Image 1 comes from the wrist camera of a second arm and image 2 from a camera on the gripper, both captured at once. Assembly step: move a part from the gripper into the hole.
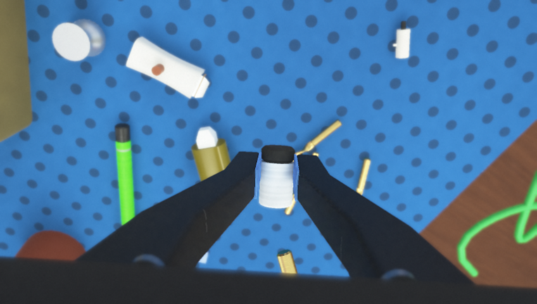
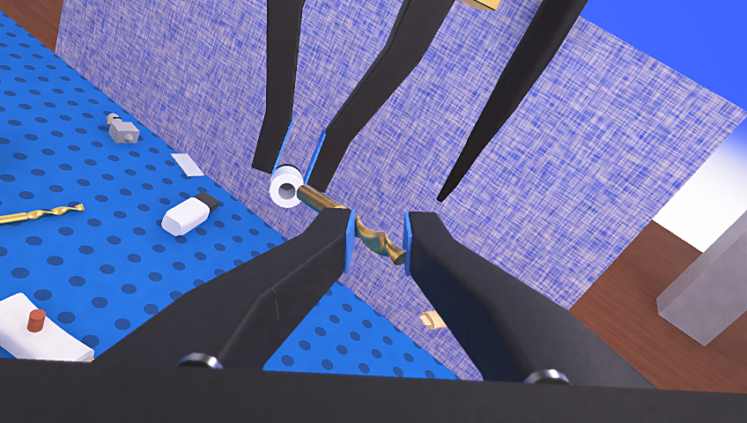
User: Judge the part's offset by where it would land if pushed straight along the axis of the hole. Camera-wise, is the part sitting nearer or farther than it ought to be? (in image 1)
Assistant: nearer
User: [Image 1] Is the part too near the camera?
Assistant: Yes
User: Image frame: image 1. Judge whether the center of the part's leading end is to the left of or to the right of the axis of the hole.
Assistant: Right
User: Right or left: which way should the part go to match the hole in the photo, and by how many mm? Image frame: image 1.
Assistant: Left, 4.5 mm
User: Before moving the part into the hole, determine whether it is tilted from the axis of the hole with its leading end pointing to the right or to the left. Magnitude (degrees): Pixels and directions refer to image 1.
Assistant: Left, 19°
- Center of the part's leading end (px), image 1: [283, 251]
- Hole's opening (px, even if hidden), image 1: [275, 203]
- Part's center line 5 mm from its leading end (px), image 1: [286, 263]
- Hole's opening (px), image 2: [287, 191]
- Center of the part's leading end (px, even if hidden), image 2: [303, 192]
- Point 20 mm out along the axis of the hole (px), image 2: [287, 203]
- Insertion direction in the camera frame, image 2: [-0.17, -0.27, 0.95]
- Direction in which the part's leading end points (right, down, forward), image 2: [-0.49, -0.27, 0.83]
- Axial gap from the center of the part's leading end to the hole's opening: 18.8 mm
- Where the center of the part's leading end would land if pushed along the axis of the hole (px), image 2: [302, 181]
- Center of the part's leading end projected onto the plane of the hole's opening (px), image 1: [285, 207]
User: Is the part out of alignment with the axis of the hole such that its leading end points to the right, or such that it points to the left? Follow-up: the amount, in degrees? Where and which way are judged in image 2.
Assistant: Left, 19°
